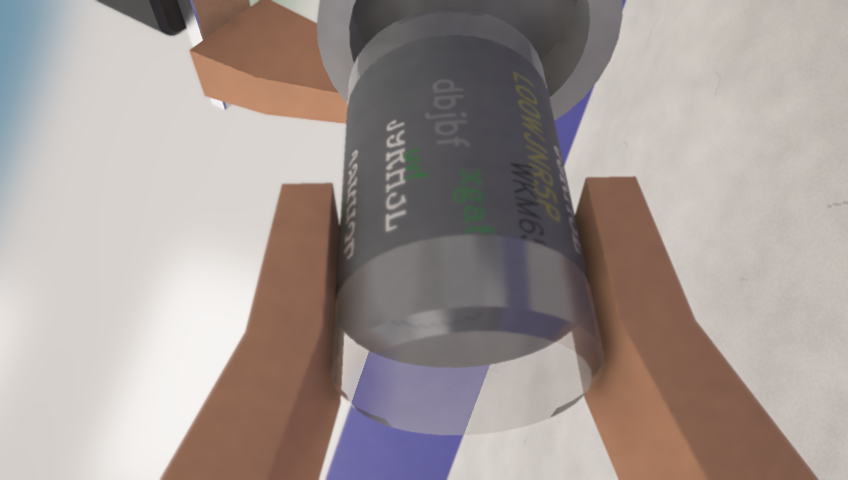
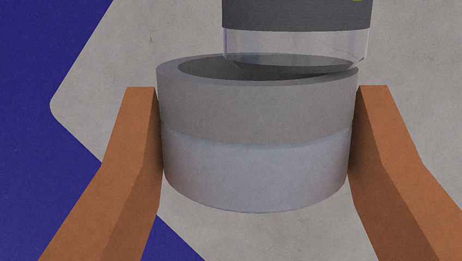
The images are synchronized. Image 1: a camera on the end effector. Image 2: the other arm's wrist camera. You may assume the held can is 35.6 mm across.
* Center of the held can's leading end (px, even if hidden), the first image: [445, 87]
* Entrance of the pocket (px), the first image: [468, 41]
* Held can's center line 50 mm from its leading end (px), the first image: [463, 324]
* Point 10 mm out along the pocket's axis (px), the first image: [473, 78]
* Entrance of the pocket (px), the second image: [255, 65]
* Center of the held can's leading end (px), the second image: [291, 62]
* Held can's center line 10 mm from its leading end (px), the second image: [293, 22]
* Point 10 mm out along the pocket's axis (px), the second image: [256, 26]
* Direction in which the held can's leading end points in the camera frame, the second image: [0.01, 0.94, 0.34]
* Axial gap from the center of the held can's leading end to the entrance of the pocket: 1.2 mm
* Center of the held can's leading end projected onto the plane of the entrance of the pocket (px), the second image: [291, 67]
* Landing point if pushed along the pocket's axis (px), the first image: [445, 82]
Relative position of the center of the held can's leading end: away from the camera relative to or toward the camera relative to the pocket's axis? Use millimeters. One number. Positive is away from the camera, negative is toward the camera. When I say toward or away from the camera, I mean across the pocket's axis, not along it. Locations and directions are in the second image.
-2.7
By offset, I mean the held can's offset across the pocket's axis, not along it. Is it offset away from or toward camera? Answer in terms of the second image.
Toward
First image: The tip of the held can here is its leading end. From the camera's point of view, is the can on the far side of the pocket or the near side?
The far side
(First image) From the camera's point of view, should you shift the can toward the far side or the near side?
The near side
